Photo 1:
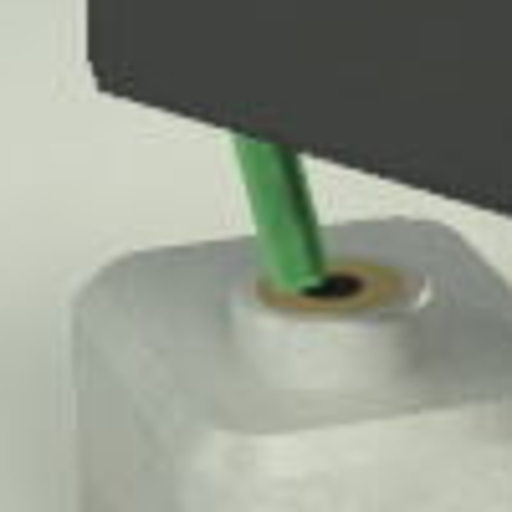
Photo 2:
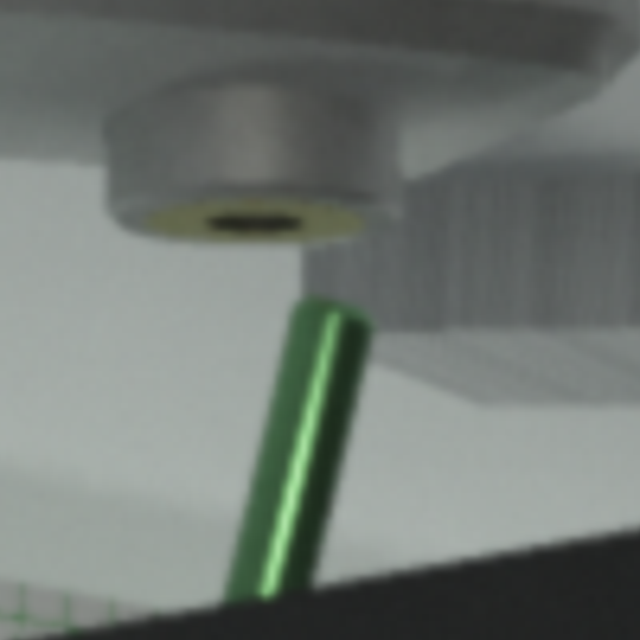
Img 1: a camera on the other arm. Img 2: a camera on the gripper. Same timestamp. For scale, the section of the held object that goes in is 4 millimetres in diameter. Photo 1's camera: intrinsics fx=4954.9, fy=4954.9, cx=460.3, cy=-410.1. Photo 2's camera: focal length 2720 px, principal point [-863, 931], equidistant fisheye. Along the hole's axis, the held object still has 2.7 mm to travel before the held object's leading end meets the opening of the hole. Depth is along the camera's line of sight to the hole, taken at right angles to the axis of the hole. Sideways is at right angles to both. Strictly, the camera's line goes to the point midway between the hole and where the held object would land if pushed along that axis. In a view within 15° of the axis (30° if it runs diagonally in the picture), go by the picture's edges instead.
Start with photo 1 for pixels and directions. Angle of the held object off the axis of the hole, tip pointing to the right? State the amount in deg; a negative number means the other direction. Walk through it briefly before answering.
Tip at [303, 284]
10 mm back along its center line: [263, 134]
If it were straight, that would be at [299, 135]
The difference has a component of 35.7 px to the left
At about 15.82 px/mm, that's 35.7 / 15.82 = 2.3 mm
Its tail end leans asin(2.3 / 10) = 13° that way, so its tip points to the right
Final answer: 13
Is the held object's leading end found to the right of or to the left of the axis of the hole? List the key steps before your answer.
Tip at [303, 284], hole at [330, 287]
Gap along the axis ≈ 2.7 mm
Pushed straight in, it lands at [304, 323]
Its miss has a component of 26.8 px to the left
Scale that way ≈ 15.55 px/mm
Offset = 26.8 / 15.55 = 1.7 mm
Final answer: Left
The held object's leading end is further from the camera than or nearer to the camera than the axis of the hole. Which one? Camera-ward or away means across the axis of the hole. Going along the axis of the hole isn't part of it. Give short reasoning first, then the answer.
Photo 1: tip at [303, 284], hole at [330, 287]
Photo 2: tip at [337, 303], hole at [255, 222]
Let g be the gap along the axis, d the offset away from photo 1's camera, and s the offset to the right in photo 1
s ≈ -1.7 mm
In photo 1 it looks 0.2 mm out along the axis: 0.93 g + 0.37 d = 0.2
In photo 2 it looks 3.7 mm across the axis (right is positive): -0.78 d + 0.62 s = 3.7
Solving: g = 2.6 mm, d = -6.1 mm
Final answer: Nearer
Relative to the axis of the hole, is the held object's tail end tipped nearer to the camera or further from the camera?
Further
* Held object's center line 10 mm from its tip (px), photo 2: [286, 517]
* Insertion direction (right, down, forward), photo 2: [0.01, -1.00, -0.07]
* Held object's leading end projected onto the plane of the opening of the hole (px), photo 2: [335, 244]
